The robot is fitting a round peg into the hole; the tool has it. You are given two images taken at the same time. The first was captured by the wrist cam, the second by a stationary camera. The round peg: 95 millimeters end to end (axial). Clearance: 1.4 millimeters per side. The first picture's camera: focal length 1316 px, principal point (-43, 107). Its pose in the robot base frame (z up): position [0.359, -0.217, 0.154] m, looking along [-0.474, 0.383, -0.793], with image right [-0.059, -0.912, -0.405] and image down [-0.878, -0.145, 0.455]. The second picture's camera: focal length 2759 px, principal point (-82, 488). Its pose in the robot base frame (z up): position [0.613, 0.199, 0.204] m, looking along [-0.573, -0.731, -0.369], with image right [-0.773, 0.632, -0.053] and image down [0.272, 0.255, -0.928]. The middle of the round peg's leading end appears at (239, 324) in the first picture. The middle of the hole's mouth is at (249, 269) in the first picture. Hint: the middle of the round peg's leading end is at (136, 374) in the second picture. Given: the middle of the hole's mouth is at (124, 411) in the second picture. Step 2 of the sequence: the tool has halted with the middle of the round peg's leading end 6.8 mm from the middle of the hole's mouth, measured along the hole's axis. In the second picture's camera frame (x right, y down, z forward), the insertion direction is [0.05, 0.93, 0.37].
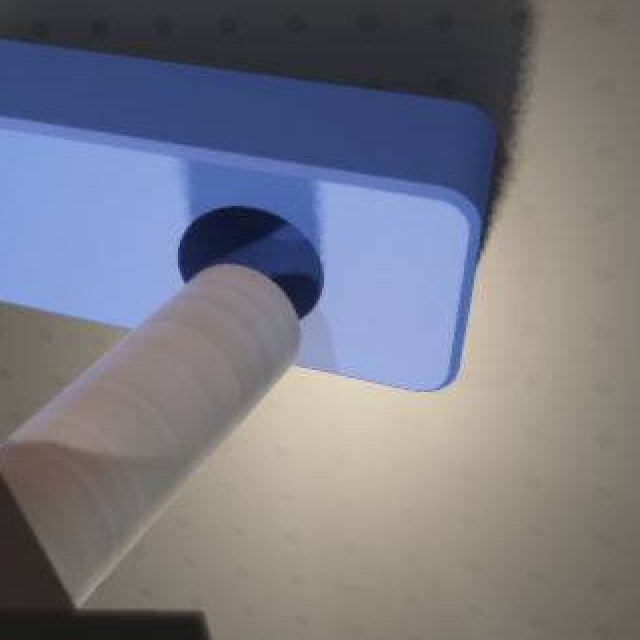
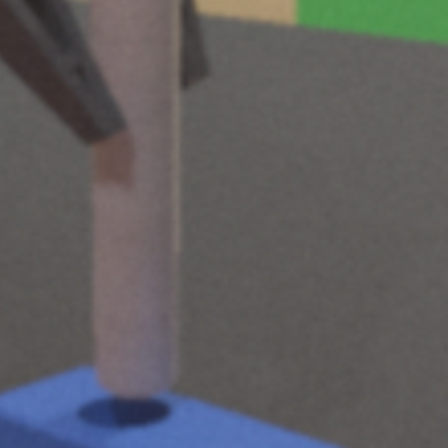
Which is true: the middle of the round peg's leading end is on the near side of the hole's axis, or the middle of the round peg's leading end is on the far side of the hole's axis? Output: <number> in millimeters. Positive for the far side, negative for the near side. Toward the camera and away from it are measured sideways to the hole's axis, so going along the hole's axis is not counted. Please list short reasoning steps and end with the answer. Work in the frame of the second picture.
The second picture: tip at (136, 374), hole at (124, 411)
The first picture: tip at (239, 324), hole at (249, 269)
Let g be the gap along the axis, d the offset away from the second picture's camera, and s the offset to the right in the second picture
s ≈ 2.6 mm
In the second picture it looks 7.5 mm out along the axis: 0.94 g + 0.35 d = 7.5
In the first picture it looks 1.5 mm across the axis (right is positive): 0.89 d - 0.46 s = 1.5
Solving: g = 6.9 mm, d = 3.0 mm
Answer: 3.0
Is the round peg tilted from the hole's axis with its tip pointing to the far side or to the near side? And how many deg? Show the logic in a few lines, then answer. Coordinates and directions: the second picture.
If it were straight, the round peg would be seen about 70° from end-on
It's seen about 56° from end-on
Its back end leans 70 - 56 = 14° to the near side, so its tip points to the far side
Answer: 14 degrees to the far side
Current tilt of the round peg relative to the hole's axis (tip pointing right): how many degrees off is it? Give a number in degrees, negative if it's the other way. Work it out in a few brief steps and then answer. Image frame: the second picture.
Tip at (136, 374)
50 mm back along its center line: (135, 158)
If it were straight, that would be at (130, 134)
The difference has a component of 4.2 px right
At about 5.16 px/mm, that's 4.2 / 5.16 = 0.8 mm
Its back end leans asin(0.8 / 50) = 1° that way, so its tip points left
Answer: -1
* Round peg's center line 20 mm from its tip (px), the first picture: (170, 392)
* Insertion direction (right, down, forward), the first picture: [0.40, -0.46, 0.79]
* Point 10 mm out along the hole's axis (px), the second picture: (123, 365)
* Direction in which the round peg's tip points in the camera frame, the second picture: [0.05, 0.81, 0.59]
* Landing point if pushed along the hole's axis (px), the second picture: (137, 406)
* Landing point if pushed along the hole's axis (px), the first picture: (251, 294)
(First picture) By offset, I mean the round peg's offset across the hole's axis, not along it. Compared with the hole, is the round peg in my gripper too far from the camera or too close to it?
It's too far from the camera.
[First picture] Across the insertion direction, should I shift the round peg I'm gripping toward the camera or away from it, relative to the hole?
I should shift it toward the camera.
